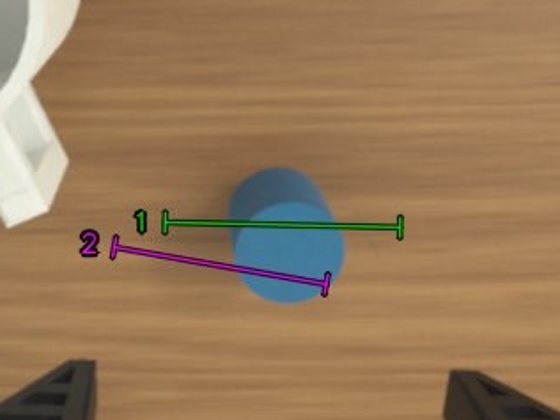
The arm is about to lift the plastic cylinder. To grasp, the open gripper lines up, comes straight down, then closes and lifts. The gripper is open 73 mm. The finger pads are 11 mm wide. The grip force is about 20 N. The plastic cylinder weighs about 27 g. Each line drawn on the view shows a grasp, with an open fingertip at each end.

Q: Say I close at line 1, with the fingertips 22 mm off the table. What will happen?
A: It's held firmly, and lifts cleanly.
